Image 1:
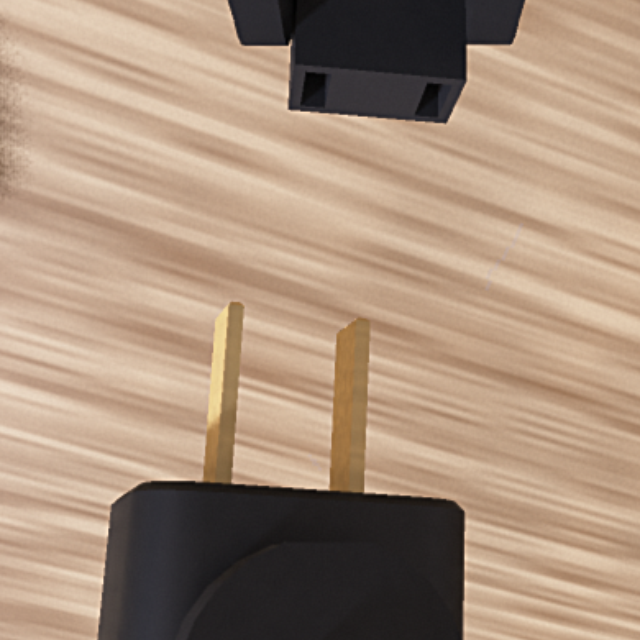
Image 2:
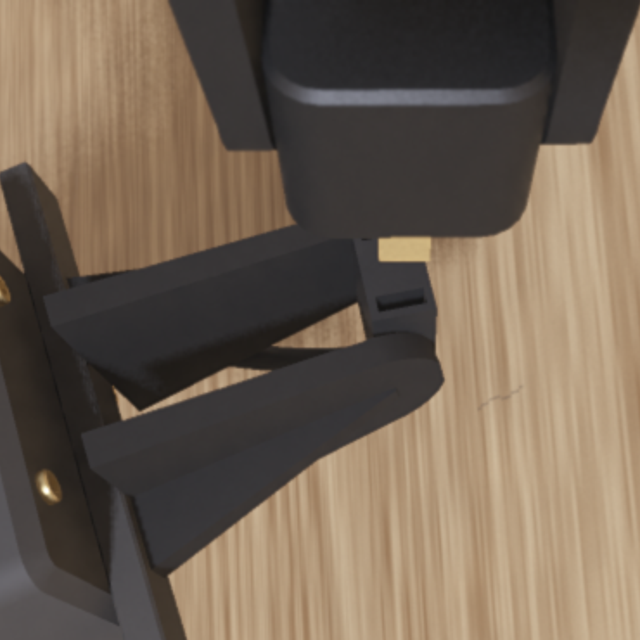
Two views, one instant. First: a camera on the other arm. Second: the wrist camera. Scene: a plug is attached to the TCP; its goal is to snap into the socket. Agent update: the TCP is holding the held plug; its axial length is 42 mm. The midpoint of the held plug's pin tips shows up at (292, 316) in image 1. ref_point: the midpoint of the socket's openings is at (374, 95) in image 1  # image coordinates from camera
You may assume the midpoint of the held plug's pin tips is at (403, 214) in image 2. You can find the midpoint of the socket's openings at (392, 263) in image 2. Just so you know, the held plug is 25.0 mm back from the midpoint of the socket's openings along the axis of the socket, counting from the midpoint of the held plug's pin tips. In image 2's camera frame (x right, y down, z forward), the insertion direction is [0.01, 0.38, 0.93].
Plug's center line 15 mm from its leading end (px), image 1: (283, 468)
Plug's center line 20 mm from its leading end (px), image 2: (405, 115)
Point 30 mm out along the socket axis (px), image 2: (388, 142)
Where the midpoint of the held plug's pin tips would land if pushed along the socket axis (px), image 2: (404, 307)
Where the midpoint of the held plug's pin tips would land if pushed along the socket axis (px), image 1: (302, 90)
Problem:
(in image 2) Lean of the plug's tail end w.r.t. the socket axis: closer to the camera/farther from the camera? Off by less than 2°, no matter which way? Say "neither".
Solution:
neither
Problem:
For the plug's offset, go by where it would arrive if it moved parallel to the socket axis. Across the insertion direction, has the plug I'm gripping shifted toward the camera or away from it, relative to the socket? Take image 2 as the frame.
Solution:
It has shifted toward the camera.
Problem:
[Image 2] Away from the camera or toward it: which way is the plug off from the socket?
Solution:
toward
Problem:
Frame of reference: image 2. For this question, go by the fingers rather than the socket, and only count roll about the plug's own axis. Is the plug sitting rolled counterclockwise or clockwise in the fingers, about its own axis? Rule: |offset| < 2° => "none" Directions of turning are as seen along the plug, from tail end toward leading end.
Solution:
none
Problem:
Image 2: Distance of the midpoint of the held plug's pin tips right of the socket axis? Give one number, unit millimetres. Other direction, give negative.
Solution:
+2
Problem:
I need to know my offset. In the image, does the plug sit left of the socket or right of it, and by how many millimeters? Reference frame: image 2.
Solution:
Right of it, 2 mm
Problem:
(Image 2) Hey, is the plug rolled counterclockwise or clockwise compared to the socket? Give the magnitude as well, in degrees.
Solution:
11.5° clockwise
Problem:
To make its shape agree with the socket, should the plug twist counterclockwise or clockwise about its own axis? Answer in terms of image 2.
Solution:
Counterclockwise
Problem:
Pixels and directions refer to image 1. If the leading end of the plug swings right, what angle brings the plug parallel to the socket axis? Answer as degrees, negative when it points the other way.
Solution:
-0.9
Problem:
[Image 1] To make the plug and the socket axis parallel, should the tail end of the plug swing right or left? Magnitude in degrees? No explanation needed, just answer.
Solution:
0.9° right
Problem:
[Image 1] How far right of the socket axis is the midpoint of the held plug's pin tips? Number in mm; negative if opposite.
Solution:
-8
